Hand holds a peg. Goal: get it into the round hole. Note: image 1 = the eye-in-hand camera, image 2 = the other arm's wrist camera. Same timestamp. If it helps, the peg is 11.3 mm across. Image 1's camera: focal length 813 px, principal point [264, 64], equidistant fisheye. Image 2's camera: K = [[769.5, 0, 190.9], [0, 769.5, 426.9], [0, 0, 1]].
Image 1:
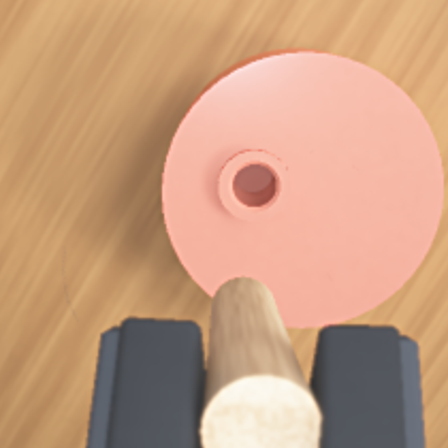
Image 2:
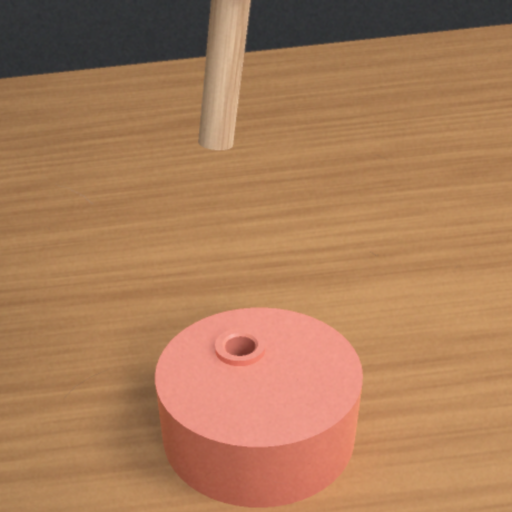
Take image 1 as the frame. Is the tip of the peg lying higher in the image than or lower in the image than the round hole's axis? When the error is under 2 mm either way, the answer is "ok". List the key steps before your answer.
Tip at [243, 307], round hole at [254, 186]
Gap along the axis ≈ 84.4 mm
Pushed straight in, it lands at [237, 203]
Its miss has a component of 16.3 px down in the image
Scale that way ≈ 3.49 px/mm
Offset = 16.3 / 3.49 = 4.7 mm
Final answer: lower

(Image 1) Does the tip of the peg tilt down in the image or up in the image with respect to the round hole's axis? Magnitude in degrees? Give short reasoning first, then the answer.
Tip at [243, 307]
50 mm back along its center line: [253, 378]
If it were straight, that would be at [250, 446]
The difference has a component of 64.9 px up in the image
At about 7.2 px/mm, that's 64.9 / 7.2 = 9.0 mm
Its back end leans asin(9.0 / 50) = 10° that way, so its tip points down in the image
Final answer: down, 10°

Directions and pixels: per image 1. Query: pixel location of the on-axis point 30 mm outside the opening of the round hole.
[258, 211]

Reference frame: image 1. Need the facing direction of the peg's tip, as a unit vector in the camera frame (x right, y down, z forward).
[-0.05, 0.13, 0.99]

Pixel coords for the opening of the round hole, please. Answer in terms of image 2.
[240, 344]

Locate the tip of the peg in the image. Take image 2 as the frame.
[215, 143]

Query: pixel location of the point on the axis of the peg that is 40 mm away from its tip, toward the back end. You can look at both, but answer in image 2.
[230, 6]

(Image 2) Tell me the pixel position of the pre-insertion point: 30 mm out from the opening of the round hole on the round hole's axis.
[238, 282]

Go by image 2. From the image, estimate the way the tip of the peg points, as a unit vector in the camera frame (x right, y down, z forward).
[-0.09, 0.76, 0.64]

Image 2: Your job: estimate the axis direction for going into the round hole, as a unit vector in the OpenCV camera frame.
[0.06, 0.69, 0.72]

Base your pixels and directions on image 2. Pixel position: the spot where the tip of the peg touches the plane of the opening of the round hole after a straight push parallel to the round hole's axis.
[223, 343]

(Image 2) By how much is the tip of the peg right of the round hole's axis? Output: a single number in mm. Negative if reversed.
-6.6

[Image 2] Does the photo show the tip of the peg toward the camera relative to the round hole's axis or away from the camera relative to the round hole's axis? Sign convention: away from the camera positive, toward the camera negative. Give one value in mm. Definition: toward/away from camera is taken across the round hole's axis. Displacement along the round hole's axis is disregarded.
0.8
